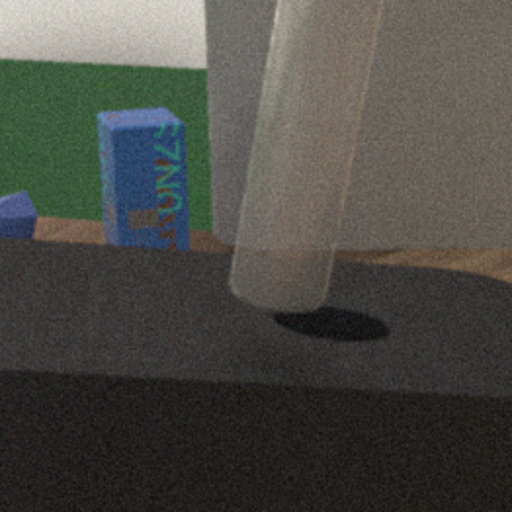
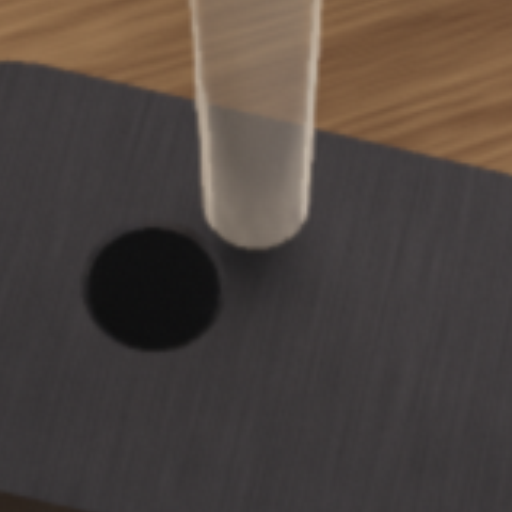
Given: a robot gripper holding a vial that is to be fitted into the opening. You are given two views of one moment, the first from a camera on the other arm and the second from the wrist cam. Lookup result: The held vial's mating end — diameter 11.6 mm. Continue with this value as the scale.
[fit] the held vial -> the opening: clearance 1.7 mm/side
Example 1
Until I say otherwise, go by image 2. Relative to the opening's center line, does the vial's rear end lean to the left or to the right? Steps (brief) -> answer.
Tip at [255, 204]
30 mm back along its center line: [255, 57]
If it were straight, that would be at [278, 59]
The difference has a component of 22.4 px to the left
At about 10.59 px/mm, that's 22.4 / 10.59 = 2.1 mm
Its rear end leans asin(2.1 / 30) = 4° that way, so its tip points to the right
So: left
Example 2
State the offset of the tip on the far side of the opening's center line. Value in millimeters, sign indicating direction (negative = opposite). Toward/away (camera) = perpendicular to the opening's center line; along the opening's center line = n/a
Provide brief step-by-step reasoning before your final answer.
Image 2: tip at [255, 204], opening at [154, 285]
Image 1: tip at [276, 297], opening at [332, 319]
Let g be the gap along the axis, d the offset away from image 2's camera, and s the offset to the right in image 2
s ≈ 10.5 mm
In image 2 it looks 9.3 mm out along the axis: 0.41 g + 0.91 d - 0.06 s = 9.3
In image 1 it looks 1.8 mm out along the axis: 0.95 g - 0.29 d - 0.1 s = 1.8
Solving: g = 5.6 mm, d = 8.4 mm
So: 8.4
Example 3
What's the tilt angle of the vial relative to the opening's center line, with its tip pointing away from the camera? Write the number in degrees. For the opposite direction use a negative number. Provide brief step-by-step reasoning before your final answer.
If it were straight, the vial would be seen about 27° from end-on
It's seen about 27° from end-on
Its rear end leans 27 - 27 = 0°
So: 0
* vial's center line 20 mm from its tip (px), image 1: [306, 134]
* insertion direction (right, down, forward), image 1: [-0.11, 0.94, 0.32]
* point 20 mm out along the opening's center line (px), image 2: [156, 203]
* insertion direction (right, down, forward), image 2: [-0.07, 0.32, 0.94]
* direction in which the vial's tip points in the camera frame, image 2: [0.00, 0.33, 0.94]
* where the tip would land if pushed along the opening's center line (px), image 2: [252, 227]
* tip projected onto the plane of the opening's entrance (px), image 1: [271, 341]
